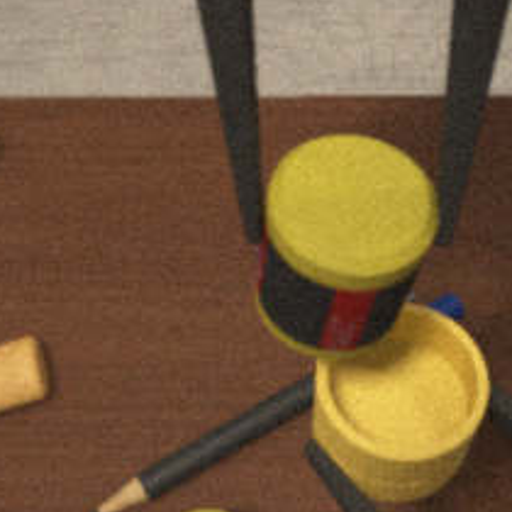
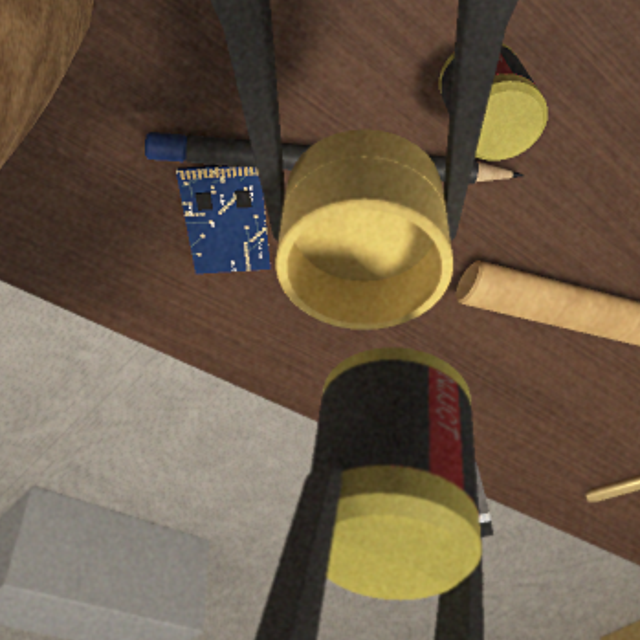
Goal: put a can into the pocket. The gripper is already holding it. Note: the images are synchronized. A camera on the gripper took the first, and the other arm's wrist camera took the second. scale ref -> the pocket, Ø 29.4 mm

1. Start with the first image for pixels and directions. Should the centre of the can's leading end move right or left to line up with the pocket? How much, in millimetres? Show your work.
Leading end at x=327, y=296, pocket at x=402, y=376
Gap along the axis ≈ 15.3 mm
Pushed straight in, it lands at x=323, y=336
Its miss has a component of 84.4 px left
Scale that way ≈ 5.11 px/mm
Offset = 84.4 / 5.11 = 16.5 mm
=> Right, 16.5 mm

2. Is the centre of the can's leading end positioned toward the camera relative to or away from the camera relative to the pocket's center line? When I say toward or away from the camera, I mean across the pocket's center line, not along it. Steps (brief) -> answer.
The first image: leading end at x=327, y=296, pocket at x=402, y=376
The second image: leading end at x=396, y=391, pocket at x=364, y=271
Let g be the gap along the axis, d the offset away from the first image's camera, and s the offset to the right in the first image
s ≈ -16.5 mm
In the first image it looks 10.5 mm out along the axis: 0.45 g + 0.89 d + 0.09 s = 10.5
In the second image it looks 22.5 mm out along the axis: 0.69 g + 0.46 d - 0.56 s = 22.5
Solving: g = 15.4 mm, d = 5.7 mm
=> Away
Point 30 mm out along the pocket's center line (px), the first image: x=422, y=298
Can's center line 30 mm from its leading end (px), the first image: x=354, y=202
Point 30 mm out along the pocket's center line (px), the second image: x=364, y=403
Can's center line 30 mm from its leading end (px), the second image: x=390, y=544
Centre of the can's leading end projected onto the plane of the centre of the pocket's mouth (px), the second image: x=393, y=330
